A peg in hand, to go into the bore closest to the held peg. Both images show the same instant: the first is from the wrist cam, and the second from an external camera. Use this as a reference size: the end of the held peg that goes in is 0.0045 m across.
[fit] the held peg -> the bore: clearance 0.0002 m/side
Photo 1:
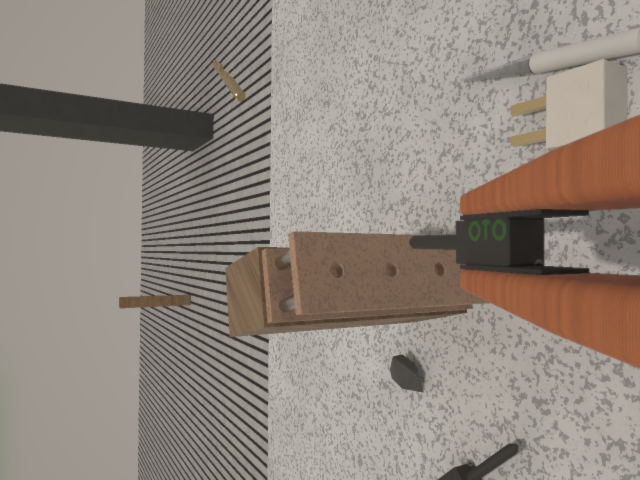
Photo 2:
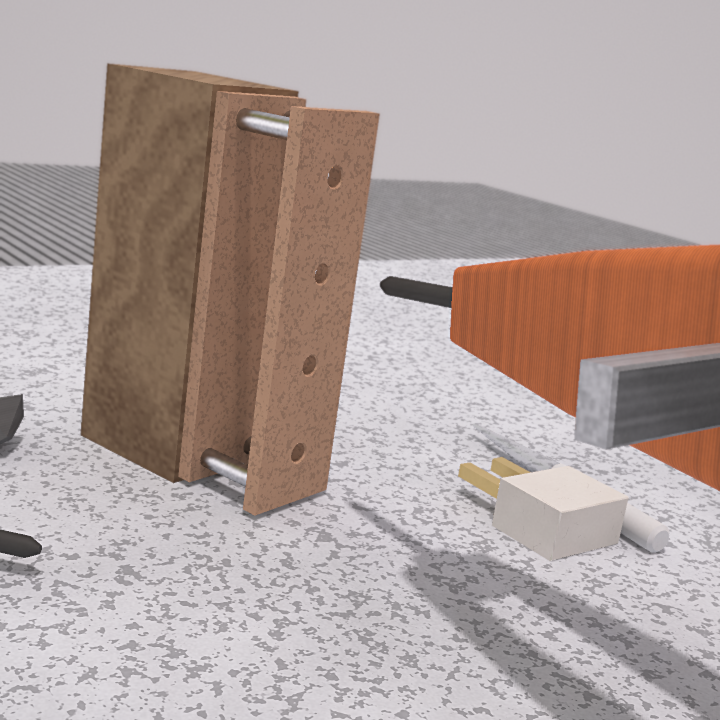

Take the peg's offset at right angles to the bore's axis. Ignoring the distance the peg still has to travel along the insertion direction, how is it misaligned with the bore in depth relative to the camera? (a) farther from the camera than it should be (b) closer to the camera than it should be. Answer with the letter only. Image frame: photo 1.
a

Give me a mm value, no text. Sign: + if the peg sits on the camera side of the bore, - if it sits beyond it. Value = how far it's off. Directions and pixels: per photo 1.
-1.8

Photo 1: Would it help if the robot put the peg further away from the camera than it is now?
No

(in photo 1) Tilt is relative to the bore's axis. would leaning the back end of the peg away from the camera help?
yes

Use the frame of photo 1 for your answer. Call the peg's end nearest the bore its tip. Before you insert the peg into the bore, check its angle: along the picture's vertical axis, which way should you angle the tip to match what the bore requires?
Down

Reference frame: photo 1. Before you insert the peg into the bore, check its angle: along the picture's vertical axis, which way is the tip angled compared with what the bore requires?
Up

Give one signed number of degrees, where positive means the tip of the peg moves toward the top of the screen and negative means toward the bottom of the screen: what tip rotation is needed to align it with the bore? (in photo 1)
-11

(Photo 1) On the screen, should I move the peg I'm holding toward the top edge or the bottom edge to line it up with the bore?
bottom

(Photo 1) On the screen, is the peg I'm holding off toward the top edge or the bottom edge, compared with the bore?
top

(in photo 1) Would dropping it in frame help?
Yes
